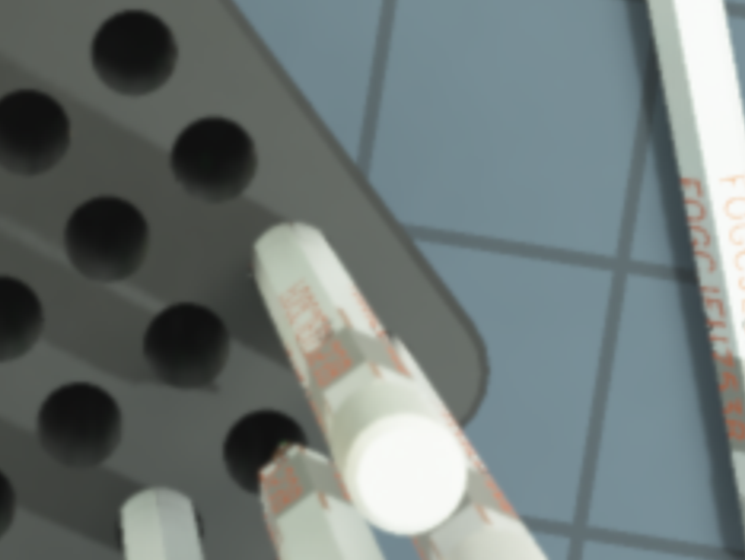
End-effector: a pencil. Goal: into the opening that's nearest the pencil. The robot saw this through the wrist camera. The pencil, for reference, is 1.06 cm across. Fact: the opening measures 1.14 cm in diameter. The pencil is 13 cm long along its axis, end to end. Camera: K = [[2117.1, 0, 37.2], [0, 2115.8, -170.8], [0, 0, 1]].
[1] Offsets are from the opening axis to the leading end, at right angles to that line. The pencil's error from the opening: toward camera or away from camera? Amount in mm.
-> Toward camera, 4 mm.
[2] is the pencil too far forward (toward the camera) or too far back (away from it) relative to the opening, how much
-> too far forward, 4 mm
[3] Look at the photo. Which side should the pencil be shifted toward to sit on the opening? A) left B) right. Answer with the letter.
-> A
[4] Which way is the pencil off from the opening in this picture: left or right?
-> right
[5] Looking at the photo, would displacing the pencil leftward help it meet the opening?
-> Yes
